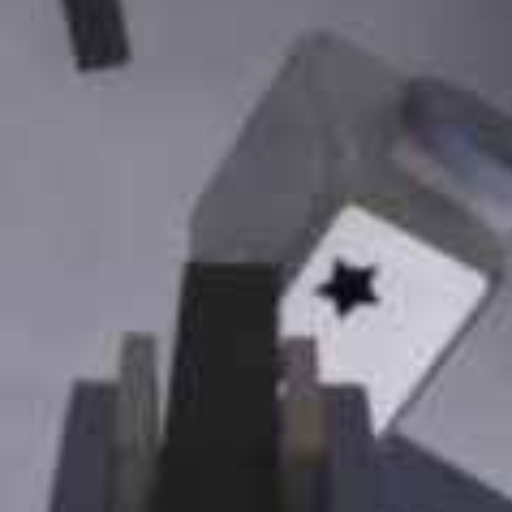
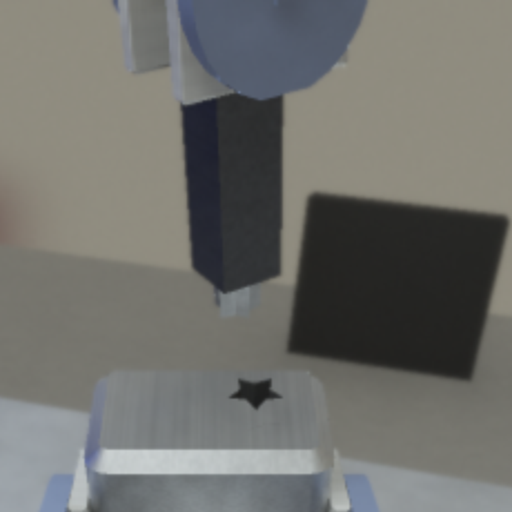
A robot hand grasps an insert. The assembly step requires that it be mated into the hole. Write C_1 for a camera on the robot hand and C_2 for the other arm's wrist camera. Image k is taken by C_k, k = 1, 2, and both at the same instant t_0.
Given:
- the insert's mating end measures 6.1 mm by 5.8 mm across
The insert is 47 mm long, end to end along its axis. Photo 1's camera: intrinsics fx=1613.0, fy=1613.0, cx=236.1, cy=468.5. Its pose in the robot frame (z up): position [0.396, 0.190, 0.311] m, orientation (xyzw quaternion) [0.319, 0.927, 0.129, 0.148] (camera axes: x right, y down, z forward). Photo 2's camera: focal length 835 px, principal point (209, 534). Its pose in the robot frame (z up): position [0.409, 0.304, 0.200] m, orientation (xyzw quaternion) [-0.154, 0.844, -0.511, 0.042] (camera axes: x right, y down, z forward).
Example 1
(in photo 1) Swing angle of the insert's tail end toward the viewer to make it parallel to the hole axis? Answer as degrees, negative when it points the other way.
1
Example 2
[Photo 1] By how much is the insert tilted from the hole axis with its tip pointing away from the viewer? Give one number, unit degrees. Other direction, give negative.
-1
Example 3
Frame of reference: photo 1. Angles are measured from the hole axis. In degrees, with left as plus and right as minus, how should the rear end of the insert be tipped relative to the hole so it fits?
-3°
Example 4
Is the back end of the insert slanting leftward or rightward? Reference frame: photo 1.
It slants leftward.
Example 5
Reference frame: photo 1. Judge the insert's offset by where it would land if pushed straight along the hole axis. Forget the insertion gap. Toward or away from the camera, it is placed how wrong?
Too much toward the camera
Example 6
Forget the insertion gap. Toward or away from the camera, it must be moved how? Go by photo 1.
Away from the camera
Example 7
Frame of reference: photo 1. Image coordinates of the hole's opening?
(349, 288)
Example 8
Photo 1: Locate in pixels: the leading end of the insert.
(234, 277)
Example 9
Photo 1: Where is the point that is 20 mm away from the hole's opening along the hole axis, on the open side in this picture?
(369, 399)
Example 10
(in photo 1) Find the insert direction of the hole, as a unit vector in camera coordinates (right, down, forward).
[-0.02, -0.55, 0.84]
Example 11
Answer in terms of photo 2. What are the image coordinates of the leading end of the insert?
(237, 308)
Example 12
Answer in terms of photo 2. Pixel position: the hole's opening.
(255, 392)
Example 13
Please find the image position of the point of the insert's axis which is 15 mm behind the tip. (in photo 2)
(233, 193)
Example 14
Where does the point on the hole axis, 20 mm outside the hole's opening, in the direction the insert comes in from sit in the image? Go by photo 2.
(262, 240)
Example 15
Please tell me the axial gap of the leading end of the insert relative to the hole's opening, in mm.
5
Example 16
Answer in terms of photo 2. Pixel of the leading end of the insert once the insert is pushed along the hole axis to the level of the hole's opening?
(236, 342)
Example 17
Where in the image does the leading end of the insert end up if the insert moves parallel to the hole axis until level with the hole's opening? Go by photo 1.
(233, 252)
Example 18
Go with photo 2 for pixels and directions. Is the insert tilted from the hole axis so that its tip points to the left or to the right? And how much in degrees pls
3° right
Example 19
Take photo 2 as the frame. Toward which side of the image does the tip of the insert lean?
Right
